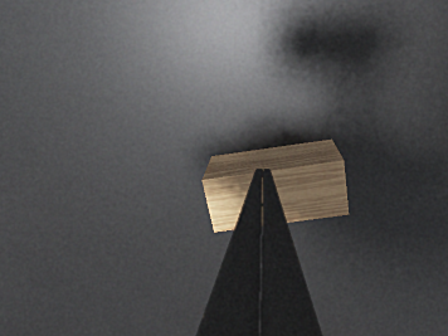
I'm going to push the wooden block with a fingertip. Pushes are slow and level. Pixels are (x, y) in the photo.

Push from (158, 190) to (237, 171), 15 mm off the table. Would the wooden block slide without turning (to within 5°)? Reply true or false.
false
